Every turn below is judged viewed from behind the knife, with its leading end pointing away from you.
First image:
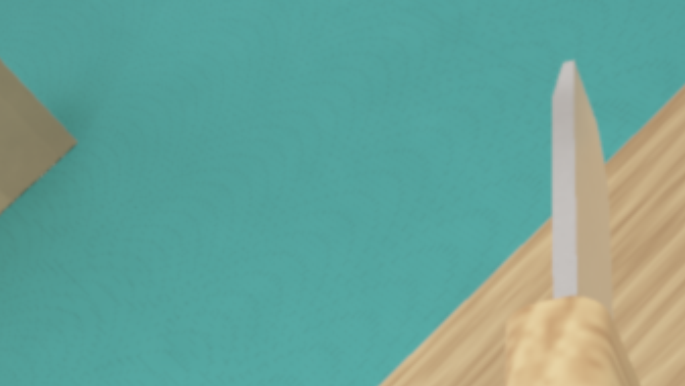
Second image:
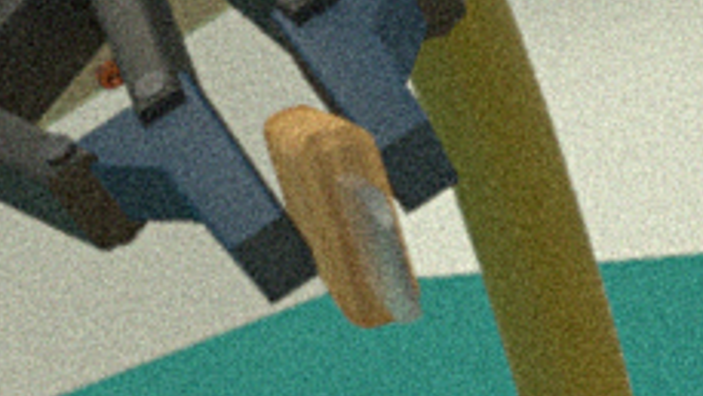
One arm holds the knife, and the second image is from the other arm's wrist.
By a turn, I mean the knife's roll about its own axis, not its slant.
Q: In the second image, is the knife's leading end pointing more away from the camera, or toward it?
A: Toward
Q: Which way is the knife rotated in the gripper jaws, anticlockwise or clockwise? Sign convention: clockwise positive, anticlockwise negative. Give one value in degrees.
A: -16
